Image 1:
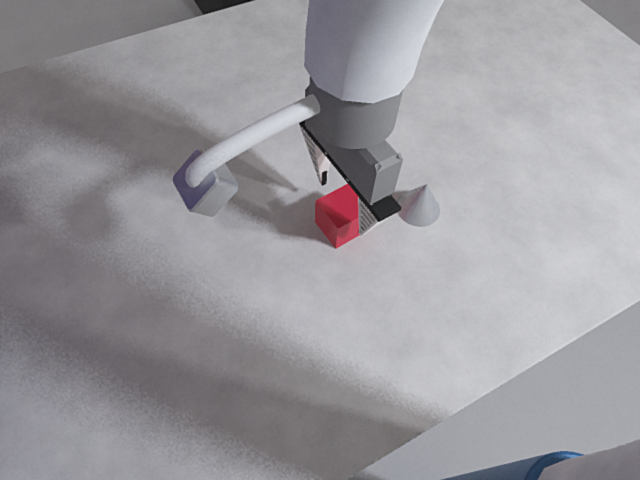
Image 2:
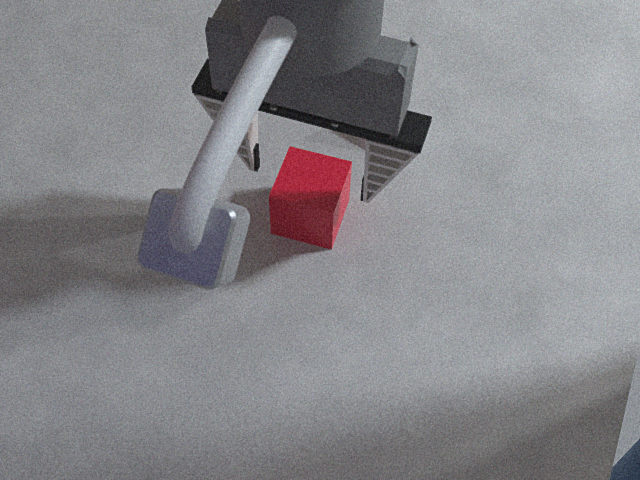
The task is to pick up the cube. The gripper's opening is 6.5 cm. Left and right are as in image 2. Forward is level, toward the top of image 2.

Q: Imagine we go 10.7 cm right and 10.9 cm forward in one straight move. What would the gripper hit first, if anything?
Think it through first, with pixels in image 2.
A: Path of the gripper's tip: (309, 183) to (470, 54)
Height above the table: 3.6 cm to 3.6 cm
Nothing is in the way.
Answer: Nothing
